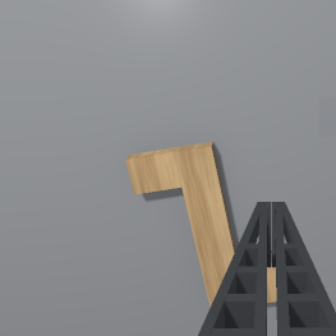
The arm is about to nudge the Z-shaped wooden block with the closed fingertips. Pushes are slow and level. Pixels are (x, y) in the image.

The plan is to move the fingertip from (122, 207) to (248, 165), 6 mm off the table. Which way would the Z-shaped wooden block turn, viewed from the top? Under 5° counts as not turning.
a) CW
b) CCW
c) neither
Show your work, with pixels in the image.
In the image, it goes mostly right.
The center of mass is at (212, 229).
The push's line passes above the center of mass.
Pushing right, above the center of mass, turns it clockwise.
Answer: a
